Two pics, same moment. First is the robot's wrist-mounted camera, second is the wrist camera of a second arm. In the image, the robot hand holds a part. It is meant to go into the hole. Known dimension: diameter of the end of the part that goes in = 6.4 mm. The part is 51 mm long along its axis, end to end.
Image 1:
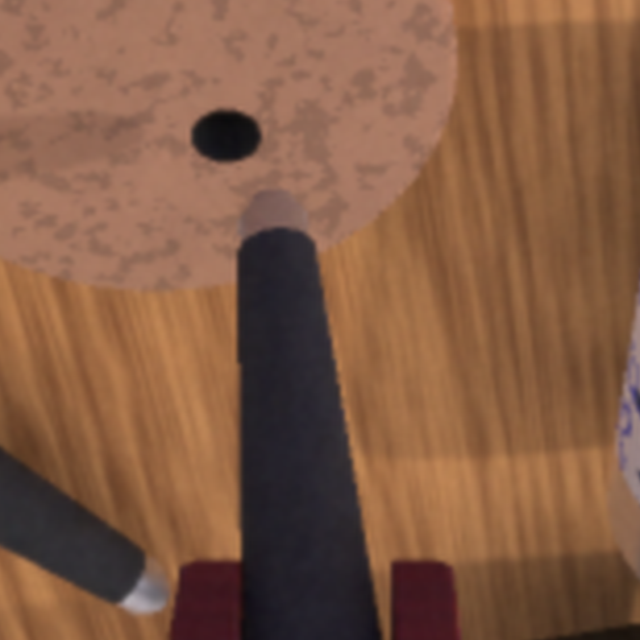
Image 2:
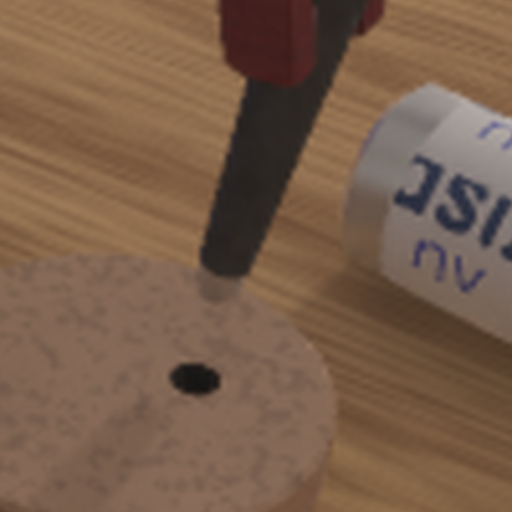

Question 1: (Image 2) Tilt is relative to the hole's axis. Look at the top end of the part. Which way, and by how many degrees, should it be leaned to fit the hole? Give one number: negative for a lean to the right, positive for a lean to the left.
+9°
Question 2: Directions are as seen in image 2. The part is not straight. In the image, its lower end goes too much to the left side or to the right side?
left
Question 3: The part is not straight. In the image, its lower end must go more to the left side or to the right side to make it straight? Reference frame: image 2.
right
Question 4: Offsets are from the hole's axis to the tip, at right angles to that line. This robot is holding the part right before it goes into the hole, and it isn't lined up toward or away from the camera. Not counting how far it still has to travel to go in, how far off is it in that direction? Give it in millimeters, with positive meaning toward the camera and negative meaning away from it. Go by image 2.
-4.8 mm
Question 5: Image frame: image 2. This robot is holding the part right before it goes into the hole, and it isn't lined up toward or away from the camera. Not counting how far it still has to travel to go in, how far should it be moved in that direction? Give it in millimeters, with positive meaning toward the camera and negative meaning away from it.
+4.8 mm
